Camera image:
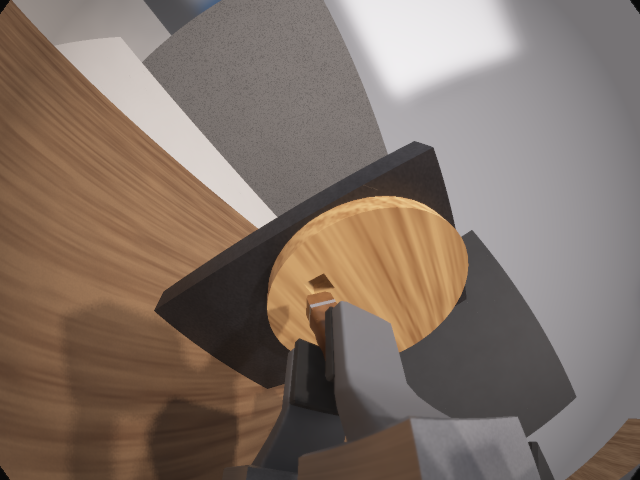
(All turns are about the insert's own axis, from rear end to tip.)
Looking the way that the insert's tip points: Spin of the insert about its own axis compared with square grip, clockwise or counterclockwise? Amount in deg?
Counterclockwise, 29°
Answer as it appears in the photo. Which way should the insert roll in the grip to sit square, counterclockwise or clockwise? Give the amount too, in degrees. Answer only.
Clockwise, 29°
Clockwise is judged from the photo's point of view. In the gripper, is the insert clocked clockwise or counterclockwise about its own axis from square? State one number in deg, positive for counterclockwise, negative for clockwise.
29
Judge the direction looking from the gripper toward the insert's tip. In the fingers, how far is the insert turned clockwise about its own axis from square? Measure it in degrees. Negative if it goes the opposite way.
-29
